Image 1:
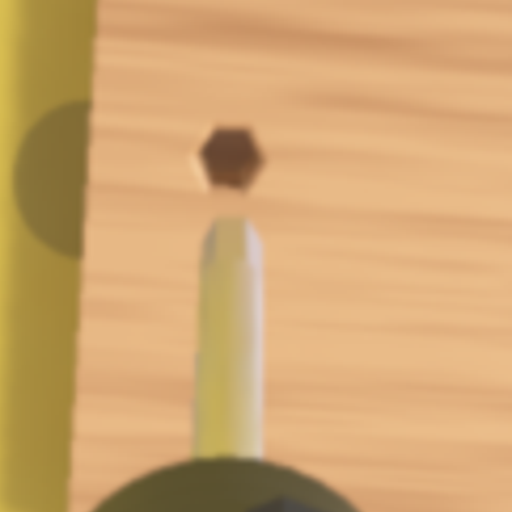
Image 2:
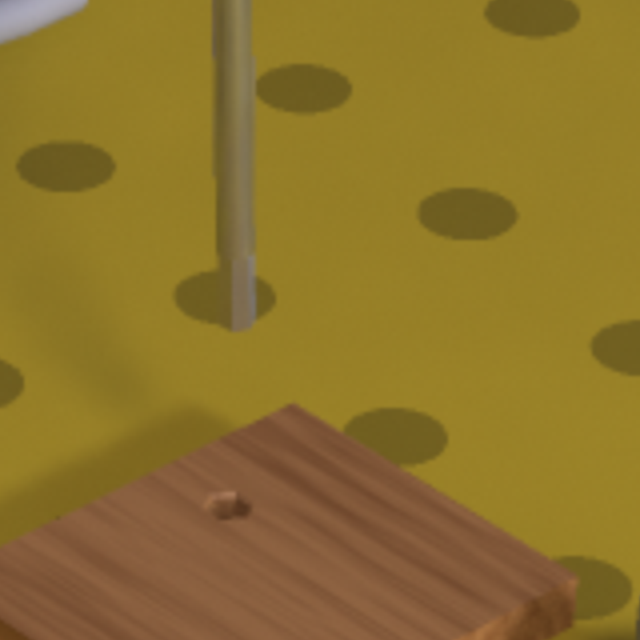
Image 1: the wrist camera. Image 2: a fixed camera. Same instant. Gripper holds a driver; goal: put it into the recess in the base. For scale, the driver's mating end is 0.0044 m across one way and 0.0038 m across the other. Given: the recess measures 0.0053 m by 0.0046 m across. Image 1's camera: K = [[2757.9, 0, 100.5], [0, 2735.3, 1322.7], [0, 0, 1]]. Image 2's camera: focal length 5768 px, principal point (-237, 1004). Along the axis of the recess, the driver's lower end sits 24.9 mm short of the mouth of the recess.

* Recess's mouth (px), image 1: (228, 159)
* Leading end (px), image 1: (231, 242)
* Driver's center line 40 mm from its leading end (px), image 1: (227, 455)
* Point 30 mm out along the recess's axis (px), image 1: (234, 270)
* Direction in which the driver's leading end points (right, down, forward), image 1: [0.04, -0.64, 0.77]
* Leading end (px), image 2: (236, 323)
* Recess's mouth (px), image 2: (228, 505)
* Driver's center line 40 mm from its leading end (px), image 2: (232, 18)
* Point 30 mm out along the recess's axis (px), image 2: (236, 287)
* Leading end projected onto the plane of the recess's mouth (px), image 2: (230, 503)
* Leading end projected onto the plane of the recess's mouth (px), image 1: (226, 152)
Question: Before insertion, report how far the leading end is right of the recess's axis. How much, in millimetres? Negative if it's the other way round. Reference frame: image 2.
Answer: 0.2
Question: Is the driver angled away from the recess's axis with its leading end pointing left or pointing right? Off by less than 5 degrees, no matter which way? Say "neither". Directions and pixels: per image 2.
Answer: neither
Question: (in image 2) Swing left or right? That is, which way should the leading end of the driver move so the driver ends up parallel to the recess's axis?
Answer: Left
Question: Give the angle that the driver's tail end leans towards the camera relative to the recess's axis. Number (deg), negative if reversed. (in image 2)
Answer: 0.9
